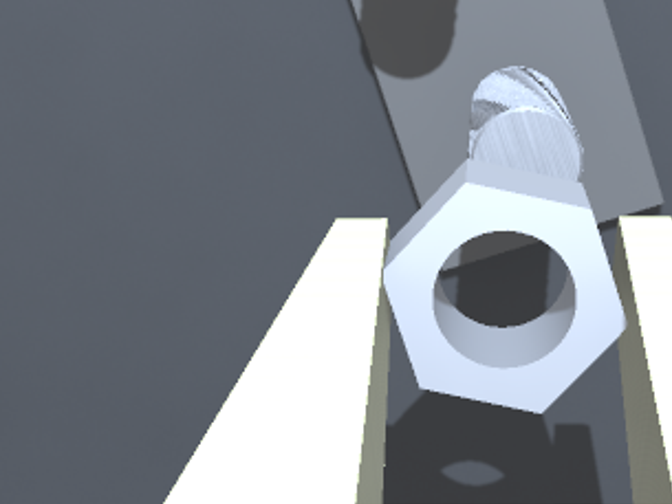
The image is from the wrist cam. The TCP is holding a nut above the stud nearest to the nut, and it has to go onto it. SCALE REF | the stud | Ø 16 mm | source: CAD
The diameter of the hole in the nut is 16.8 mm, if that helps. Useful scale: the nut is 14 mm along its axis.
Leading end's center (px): (502,265)
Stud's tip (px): (526,162)
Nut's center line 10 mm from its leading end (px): (503,290)
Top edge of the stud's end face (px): (527,110)
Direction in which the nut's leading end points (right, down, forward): [0.02, -0.17, 0.98]

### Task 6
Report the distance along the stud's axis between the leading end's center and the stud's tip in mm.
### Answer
Hard to tell when looking along the axis: about 1 to 18 mm. A side view would settle it.
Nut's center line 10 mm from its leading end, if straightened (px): (504,290)
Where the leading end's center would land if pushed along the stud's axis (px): (500,241)
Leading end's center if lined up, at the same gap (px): (530,181)

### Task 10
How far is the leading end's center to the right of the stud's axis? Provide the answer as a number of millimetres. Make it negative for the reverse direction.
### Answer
-3.4

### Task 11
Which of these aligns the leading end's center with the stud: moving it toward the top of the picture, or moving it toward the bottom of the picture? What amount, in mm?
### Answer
11.1 mm up
